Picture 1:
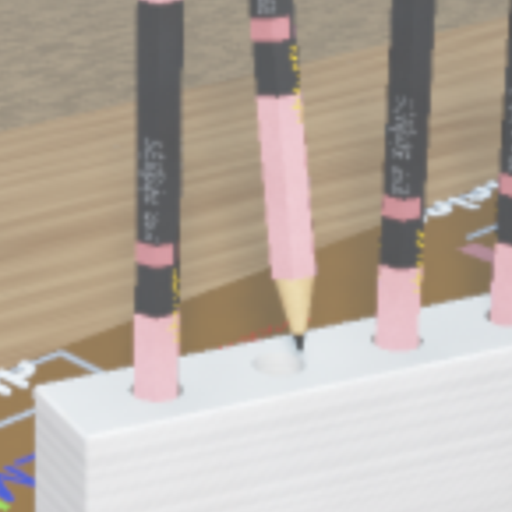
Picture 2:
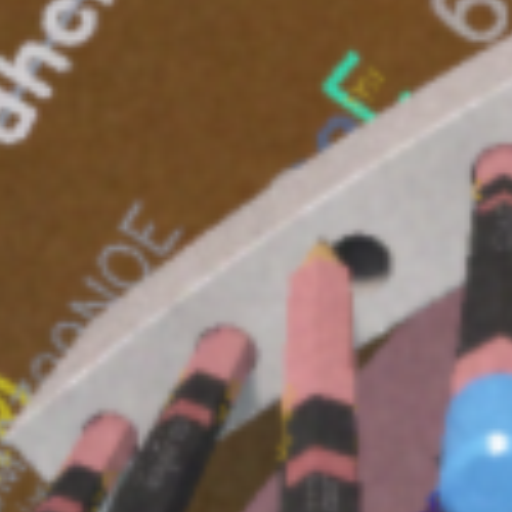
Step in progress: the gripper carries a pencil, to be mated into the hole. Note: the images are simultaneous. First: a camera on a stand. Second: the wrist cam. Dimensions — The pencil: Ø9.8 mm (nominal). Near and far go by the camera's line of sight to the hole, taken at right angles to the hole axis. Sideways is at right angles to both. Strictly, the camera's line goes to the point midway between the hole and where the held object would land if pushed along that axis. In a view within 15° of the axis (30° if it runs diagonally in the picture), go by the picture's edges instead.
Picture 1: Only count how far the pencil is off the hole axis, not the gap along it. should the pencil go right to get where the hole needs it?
no
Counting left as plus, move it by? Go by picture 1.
4.3 mm
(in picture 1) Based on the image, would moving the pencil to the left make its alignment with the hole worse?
No
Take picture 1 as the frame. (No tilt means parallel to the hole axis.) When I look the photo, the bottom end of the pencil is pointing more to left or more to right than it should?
right
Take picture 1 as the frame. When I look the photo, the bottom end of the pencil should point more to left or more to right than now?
left
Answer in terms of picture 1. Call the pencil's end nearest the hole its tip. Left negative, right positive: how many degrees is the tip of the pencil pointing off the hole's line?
6°
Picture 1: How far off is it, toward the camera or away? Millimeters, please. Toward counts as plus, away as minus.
+6.9 mm
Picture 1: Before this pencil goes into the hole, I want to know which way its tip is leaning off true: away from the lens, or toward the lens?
Toward the lens
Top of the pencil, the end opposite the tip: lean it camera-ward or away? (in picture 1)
Camera-ward
